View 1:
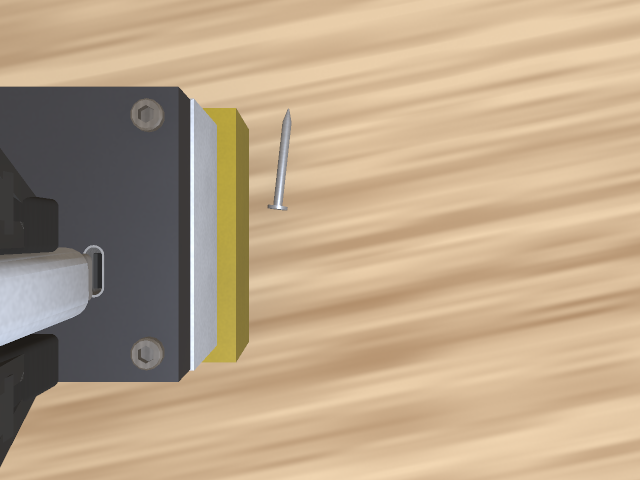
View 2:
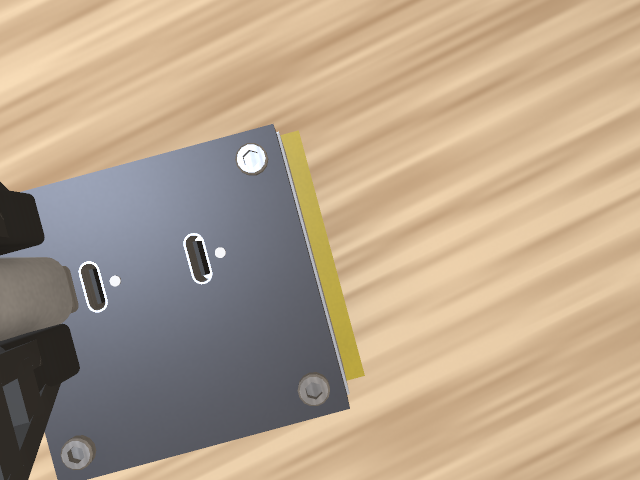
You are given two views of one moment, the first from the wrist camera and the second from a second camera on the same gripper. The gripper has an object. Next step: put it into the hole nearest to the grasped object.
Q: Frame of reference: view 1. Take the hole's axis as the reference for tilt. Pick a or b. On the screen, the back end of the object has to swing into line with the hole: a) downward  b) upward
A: b
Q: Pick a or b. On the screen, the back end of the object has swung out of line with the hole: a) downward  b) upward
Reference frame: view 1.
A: a
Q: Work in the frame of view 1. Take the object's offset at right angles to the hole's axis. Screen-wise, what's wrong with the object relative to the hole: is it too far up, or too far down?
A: It's too far down on the screen.
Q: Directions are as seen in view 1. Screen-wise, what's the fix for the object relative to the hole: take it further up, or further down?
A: Take it further up on the screen.
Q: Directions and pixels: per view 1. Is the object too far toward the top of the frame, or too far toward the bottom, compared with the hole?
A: Too far toward the bottom
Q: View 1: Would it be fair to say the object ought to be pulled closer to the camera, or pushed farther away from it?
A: pushed
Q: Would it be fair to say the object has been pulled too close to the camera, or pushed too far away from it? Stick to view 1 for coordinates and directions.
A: pulled
